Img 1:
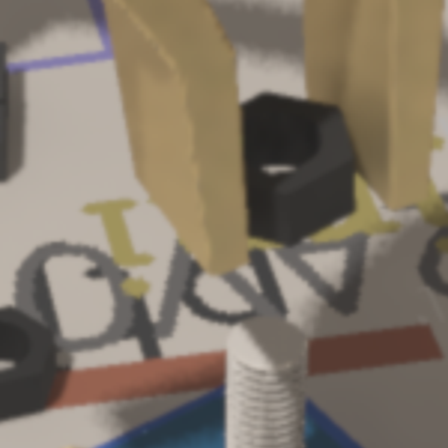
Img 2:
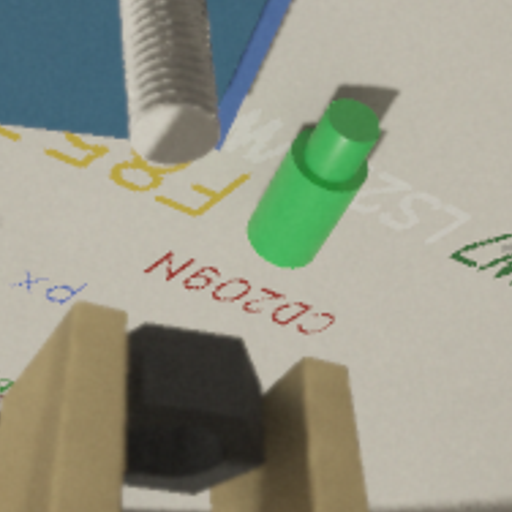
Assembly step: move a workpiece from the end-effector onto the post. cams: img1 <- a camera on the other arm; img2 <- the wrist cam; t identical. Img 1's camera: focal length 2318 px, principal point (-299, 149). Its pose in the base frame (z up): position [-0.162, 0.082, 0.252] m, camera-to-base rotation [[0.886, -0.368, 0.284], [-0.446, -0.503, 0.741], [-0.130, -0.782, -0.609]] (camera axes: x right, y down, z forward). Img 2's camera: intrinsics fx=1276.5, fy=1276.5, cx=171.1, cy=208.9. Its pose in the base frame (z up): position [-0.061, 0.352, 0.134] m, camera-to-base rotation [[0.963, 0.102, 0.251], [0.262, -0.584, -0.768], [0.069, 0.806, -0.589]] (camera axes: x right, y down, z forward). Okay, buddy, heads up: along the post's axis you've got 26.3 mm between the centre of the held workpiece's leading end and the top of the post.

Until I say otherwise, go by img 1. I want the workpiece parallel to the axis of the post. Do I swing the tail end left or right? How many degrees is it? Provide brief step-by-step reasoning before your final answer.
Leading end at (279, 196)
10 mm back along its center line: (274, 130)
If it were straight, that would be at (281, 128)
The difference has a component of 6.9 px left
At about 9.07 px/mm, that's 6.9 / 9.07 = 0.8 mm
Its tail end leans asin(0.8 / 10) = 5° that way, so its leading end points right
=> 5 degrees right
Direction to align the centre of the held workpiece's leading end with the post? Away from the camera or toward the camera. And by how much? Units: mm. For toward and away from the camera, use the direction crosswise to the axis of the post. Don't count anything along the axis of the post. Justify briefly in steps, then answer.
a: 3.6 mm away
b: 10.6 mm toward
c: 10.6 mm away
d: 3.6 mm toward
Img 1: leading end at (279, 196), post at (267, 340)
Img 2: leading end at (171, 371), post at (175, 138)
Let g be the gap along the axis, d the offset away from img 1's camera, and s the offset to the right in img 1
s ≈ 1.0 mm
In img 1 it looks 16.8 mm out along the axis: 0.73 g + 0.68 d = 16.8
In img 2 it looks 22.1 mm out along the axis: 0.77 g - 0.34 d + 0.53 s = 22.1
Solving: g = 26.4 mm, d = -3.6 mm
=> a
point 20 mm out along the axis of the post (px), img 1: (270, 217)
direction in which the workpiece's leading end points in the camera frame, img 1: [0.21, 0.76, 0.62]
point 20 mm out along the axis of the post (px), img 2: (190, 298)
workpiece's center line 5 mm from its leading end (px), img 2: (170, 418)
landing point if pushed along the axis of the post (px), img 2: (154, 156)
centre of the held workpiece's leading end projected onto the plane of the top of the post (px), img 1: (275, 360)
